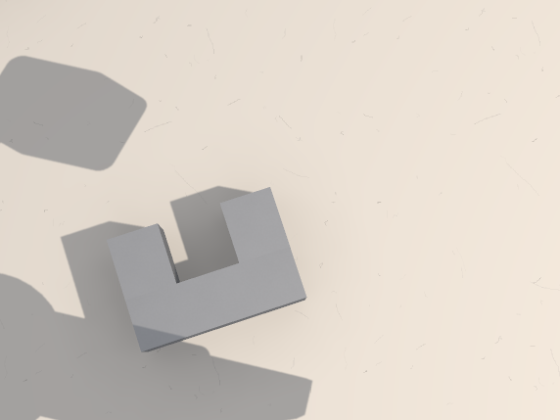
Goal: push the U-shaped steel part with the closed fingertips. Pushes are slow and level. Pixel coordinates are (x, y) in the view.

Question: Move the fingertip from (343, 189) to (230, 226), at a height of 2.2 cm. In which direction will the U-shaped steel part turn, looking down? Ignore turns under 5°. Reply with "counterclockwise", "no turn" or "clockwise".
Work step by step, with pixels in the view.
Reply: In the view, it goes mostly left.
The center of mass is at (210, 277).
The push's line passes above the center of mass.
Pushing left, above the center of mass, turns it counterclockwise.
Answer: counterclockwise
